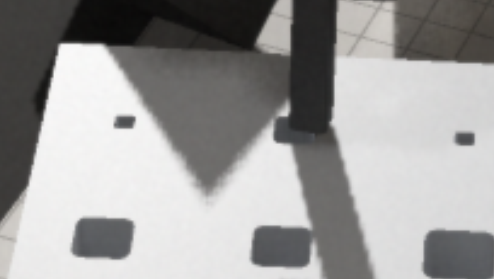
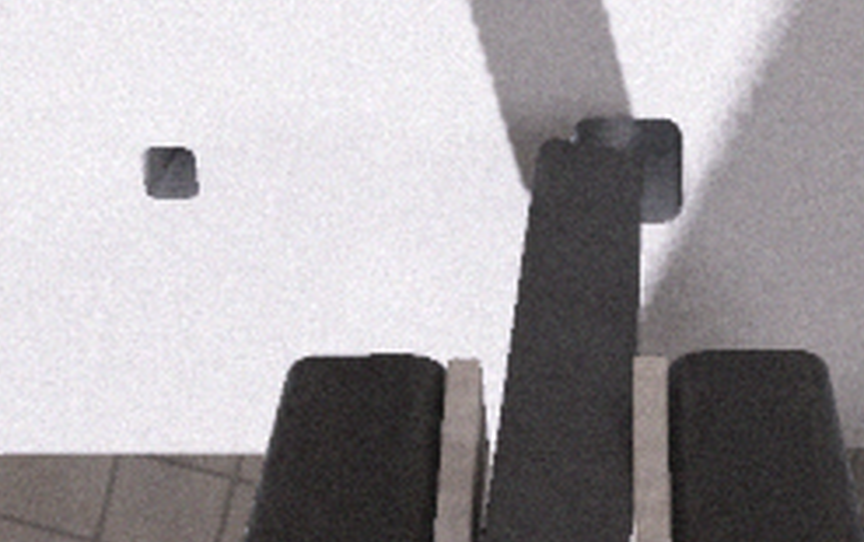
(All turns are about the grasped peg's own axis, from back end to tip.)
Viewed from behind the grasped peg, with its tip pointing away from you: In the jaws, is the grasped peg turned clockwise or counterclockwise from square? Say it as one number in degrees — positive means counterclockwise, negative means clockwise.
-10
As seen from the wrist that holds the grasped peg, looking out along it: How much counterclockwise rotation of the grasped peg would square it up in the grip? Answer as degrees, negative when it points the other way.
10
